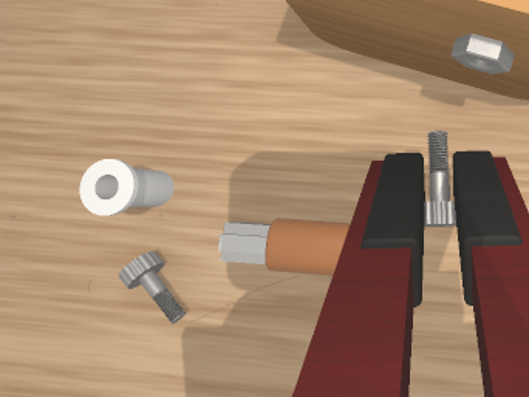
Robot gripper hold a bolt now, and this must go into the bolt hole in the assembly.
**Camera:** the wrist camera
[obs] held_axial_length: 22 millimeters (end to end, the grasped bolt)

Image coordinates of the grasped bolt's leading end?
x=437, y=133
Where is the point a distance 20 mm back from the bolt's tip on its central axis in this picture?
x=440, y=215
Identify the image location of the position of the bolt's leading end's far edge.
x=437, y=135
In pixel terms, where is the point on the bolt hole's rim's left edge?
x=467, y=60
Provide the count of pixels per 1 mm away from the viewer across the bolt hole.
1.2
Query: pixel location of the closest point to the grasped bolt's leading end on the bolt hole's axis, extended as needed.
x=457, y=136
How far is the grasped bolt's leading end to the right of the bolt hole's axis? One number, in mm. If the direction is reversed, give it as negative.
-4.9
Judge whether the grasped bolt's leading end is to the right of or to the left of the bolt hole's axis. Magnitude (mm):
Left, 4.9 mm
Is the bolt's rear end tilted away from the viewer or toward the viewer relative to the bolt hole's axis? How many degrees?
Toward, 7.7°
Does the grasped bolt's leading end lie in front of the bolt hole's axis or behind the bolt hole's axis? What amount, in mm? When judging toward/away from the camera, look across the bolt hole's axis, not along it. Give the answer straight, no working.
Behind, 4.7 mm
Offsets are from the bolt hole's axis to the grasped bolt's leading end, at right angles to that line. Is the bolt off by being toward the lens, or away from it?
Away from the lens, 4.7 mm.
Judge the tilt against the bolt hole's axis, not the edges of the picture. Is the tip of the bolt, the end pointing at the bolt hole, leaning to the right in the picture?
No
